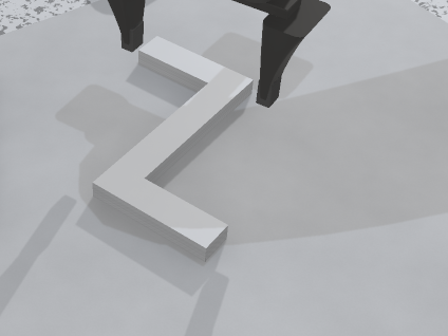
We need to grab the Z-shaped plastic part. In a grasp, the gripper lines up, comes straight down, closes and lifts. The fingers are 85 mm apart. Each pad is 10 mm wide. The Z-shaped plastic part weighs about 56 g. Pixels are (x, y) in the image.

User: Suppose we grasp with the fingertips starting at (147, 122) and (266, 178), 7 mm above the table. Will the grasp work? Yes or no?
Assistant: Yes
